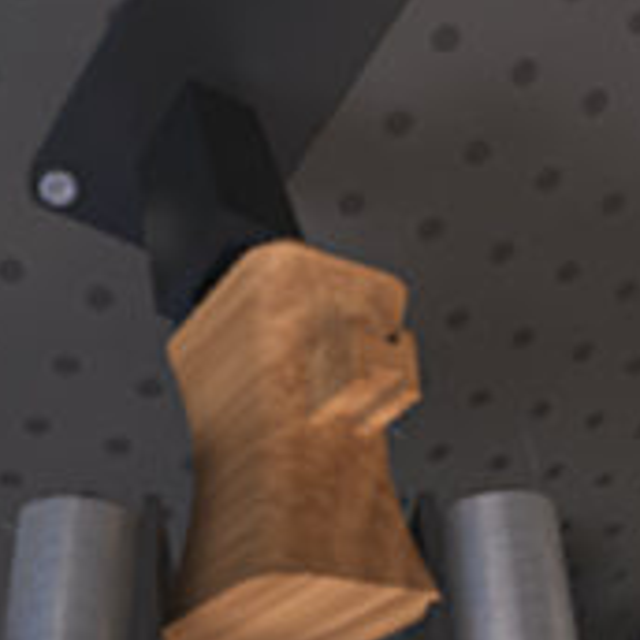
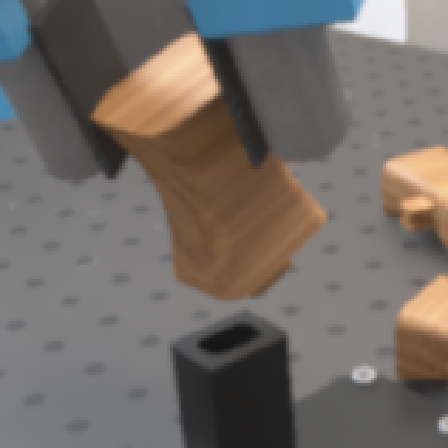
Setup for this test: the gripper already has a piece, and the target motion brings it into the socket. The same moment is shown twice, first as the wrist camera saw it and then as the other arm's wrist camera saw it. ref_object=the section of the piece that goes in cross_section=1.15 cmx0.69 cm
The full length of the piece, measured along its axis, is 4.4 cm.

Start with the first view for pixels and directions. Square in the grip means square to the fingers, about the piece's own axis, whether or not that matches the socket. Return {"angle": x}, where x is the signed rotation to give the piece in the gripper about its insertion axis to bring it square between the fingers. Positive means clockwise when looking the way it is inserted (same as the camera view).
{"angle": -28}

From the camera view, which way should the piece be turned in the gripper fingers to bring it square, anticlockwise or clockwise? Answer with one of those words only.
anticlockwise

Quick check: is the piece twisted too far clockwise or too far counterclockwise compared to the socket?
counterclockwise

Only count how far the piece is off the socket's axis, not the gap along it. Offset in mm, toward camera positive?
6.8 mm

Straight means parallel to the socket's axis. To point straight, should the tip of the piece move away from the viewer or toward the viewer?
away

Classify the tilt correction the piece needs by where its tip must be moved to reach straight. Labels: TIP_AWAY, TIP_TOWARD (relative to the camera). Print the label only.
TIP_AWAY

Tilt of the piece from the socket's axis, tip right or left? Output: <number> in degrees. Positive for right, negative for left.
13

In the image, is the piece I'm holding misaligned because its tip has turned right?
Yes
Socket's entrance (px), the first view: (231, 280)
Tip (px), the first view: (282, 268)
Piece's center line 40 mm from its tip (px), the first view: (289, 589)
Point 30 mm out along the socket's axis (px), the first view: (273, 443)
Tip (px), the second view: (264, 277)
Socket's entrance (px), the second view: (229, 338)
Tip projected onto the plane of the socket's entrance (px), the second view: (268, 320)
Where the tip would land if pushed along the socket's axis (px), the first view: (268, 226)

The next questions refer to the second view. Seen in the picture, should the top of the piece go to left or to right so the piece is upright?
right
